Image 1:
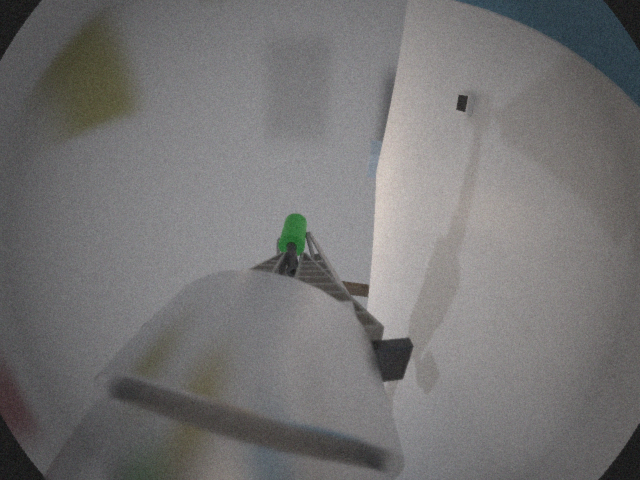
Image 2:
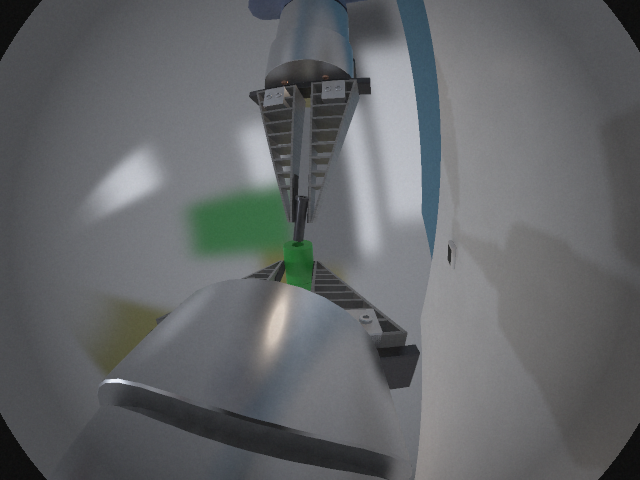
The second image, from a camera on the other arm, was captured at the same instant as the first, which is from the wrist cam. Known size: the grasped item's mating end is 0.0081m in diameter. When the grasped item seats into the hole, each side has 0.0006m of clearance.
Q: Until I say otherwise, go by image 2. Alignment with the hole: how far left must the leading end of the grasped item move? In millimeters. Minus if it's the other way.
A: +0.7
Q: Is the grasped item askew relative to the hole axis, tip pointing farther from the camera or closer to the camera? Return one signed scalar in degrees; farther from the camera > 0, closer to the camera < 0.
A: +2
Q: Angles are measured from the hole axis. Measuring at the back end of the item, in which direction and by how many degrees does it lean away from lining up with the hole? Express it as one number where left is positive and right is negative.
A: -9°
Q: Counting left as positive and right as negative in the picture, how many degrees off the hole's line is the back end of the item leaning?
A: -9°
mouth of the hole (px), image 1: (291, 246)
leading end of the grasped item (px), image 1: (291, 247)
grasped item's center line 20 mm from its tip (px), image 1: (292, 261)
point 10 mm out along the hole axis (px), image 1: (290, 253)
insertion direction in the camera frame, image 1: [-0.01, -0.52, 0.85]
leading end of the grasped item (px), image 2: (298, 239)
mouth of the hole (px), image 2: (297, 244)
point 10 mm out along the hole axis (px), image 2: (296, 231)
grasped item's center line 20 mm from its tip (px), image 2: (300, 214)
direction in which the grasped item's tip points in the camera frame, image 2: [-0.13, 0.93, 0.34]
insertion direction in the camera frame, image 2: [0.03, 0.94, 0.33]
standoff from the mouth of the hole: 3.1 mm
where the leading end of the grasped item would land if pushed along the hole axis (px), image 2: (298, 243)
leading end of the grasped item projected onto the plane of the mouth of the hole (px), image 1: (291, 245)
